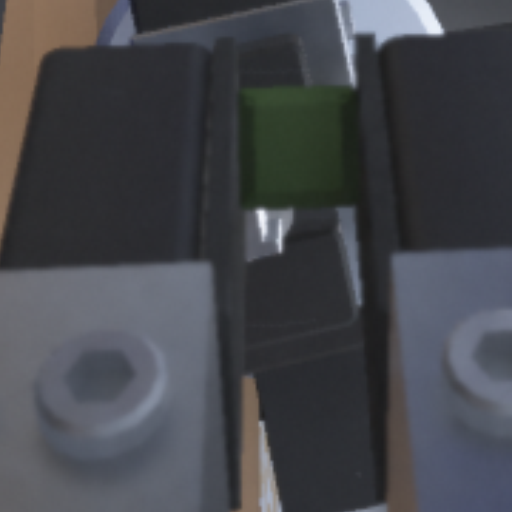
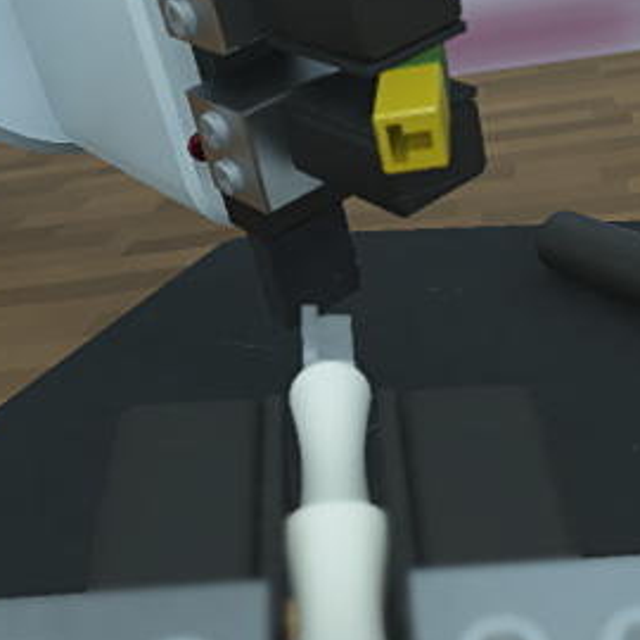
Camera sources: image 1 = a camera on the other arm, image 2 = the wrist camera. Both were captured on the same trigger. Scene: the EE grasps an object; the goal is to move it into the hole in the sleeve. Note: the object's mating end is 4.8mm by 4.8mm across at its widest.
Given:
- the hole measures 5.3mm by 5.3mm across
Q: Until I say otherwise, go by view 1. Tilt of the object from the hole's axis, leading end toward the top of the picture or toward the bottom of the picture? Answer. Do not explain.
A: Down
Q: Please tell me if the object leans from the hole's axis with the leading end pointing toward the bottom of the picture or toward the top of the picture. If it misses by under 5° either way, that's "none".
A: Down
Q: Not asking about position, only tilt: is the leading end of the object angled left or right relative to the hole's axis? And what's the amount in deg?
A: 0°
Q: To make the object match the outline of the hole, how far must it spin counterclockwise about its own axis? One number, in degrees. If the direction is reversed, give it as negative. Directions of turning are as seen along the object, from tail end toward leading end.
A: 10
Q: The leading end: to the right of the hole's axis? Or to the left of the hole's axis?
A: Left
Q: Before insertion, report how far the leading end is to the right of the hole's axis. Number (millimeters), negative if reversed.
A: -4.5
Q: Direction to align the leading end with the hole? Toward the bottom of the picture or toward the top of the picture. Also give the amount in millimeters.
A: Up, 8.7 mm
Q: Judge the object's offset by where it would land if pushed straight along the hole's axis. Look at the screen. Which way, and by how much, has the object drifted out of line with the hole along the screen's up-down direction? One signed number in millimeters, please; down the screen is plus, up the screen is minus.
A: +8.7 mm
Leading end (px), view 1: x=253, y=235
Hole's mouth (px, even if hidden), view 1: x=298, y=148
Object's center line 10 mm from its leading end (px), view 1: x=255, y=217
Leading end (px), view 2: x=326, y=323
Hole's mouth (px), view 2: x=411, y=142
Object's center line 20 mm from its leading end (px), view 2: x=332, y=450
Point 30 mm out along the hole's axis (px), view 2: x=398, y=279
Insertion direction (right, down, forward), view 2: [0.03, -0.55, 0.83]
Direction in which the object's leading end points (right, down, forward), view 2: [-0.10, -0.53, 0.84]
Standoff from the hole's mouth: 28.9 mm
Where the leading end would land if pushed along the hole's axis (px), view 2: x=350, y=187
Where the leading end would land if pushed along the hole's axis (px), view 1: x=242, y=256
